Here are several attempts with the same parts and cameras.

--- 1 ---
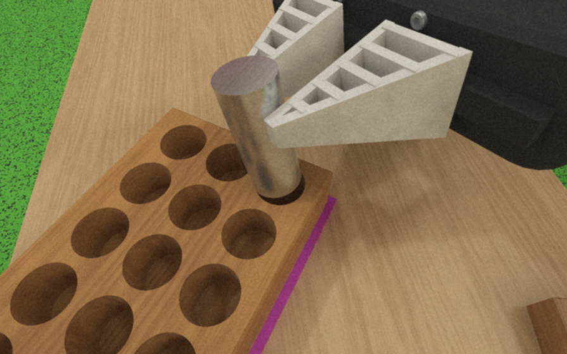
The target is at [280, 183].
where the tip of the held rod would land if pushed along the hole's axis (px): [277, 181]
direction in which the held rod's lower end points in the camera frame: [0.16, 0.61, 0.78]

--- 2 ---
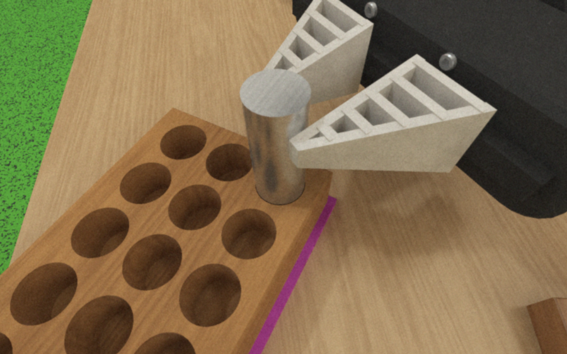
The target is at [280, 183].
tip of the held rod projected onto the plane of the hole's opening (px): [280, 183]
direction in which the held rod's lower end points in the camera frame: [-0.01, 0.53, 0.85]

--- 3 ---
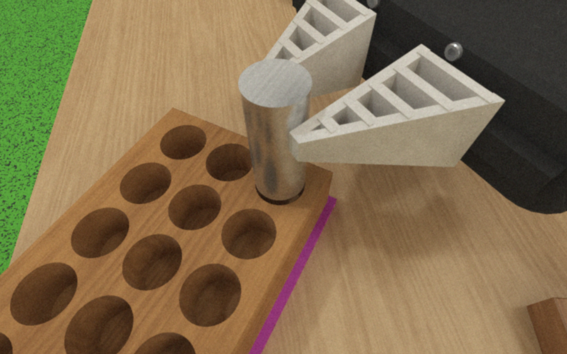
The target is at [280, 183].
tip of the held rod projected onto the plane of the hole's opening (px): [280, 183]
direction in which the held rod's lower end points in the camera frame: [-0.01, 0.53, 0.85]

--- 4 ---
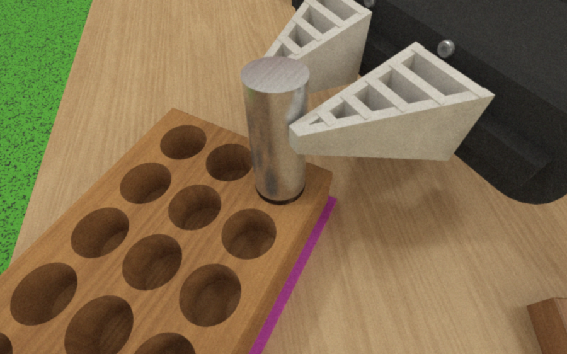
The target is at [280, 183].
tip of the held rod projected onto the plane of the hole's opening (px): [280, 183]
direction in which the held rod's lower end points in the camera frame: [0.00, 0.64, 0.77]

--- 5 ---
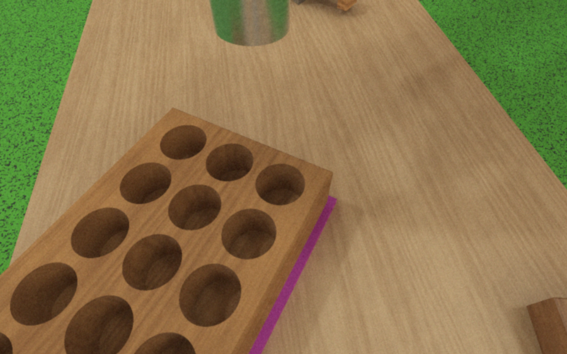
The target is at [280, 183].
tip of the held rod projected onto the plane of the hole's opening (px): [266, 162]
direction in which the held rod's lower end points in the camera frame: [-0.03, 0.57, 0.82]
